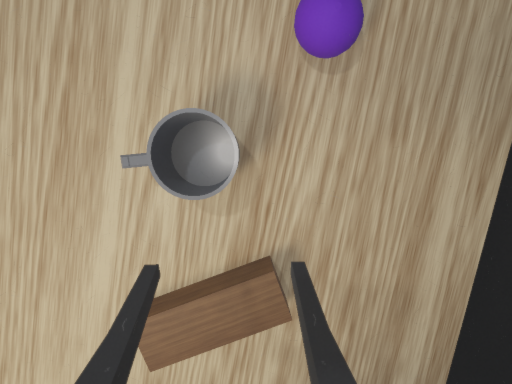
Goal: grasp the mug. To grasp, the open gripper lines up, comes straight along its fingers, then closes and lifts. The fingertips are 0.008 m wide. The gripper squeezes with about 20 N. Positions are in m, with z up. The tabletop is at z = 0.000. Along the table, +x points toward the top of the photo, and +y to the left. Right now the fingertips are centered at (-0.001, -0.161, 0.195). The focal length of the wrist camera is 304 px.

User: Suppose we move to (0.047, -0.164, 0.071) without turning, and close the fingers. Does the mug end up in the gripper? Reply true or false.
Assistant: true

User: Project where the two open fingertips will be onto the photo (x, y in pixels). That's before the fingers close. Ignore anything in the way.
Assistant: (199, 161) and (273, 161)

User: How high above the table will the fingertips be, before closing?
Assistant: 0.071 m

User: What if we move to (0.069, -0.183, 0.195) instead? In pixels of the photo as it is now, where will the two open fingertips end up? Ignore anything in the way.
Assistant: (201, 123) and (339, 123)

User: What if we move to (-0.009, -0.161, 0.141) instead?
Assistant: (182, 249) and (278, 247)
